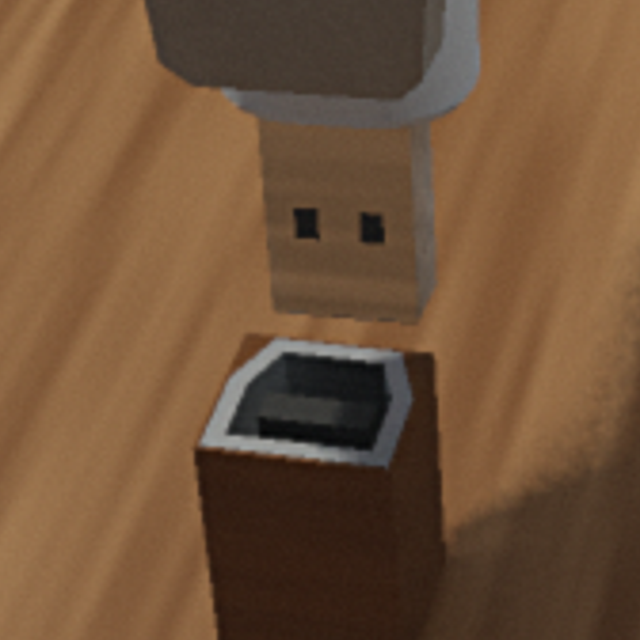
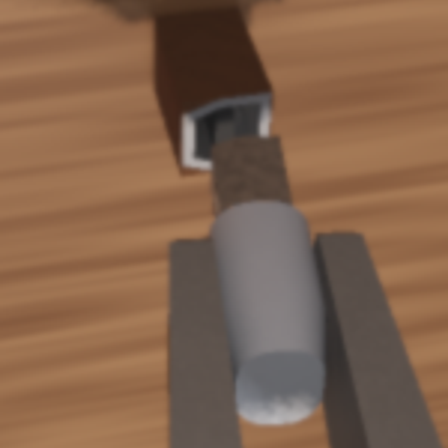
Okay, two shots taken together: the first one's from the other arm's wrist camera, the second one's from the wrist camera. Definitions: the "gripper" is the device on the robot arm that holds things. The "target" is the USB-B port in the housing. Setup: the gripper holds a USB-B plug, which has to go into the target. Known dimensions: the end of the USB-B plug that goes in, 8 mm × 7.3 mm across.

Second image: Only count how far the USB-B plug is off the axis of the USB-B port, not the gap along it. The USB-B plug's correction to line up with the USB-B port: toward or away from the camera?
Away

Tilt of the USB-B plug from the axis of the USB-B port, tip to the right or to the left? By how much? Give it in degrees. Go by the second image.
right, 8°

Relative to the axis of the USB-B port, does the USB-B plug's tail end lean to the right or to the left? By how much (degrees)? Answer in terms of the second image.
left, 8°

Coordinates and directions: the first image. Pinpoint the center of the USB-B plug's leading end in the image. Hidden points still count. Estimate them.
(362, 287)

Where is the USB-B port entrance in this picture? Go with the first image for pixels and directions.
(316, 399)

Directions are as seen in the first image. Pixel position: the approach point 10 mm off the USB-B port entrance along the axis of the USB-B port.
(303, 257)

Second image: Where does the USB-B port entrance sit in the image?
(226, 134)

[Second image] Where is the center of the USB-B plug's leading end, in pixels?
(243, 162)

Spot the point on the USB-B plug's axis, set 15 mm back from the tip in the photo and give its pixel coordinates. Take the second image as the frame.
(260, 266)

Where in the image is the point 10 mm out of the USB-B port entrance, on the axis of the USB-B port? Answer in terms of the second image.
(248, 194)

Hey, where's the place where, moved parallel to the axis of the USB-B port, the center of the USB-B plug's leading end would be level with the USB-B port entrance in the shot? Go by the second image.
(226, 113)

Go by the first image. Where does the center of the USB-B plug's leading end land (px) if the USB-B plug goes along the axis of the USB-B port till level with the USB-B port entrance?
(371, 404)
